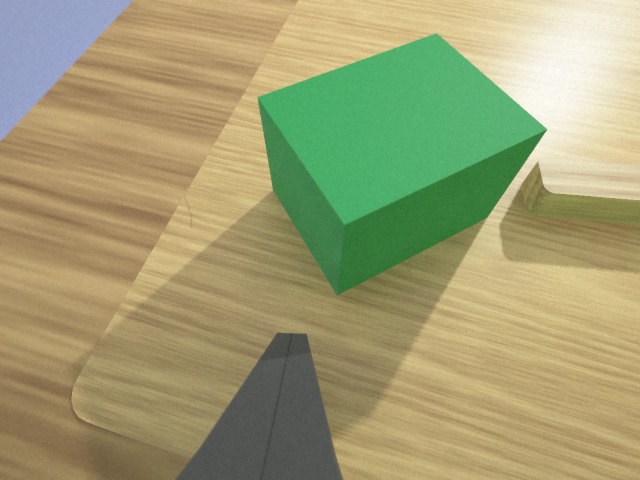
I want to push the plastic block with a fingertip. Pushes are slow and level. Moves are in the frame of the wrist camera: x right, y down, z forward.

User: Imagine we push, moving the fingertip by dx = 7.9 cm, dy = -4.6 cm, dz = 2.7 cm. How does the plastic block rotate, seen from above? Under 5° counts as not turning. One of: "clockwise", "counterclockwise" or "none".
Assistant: none
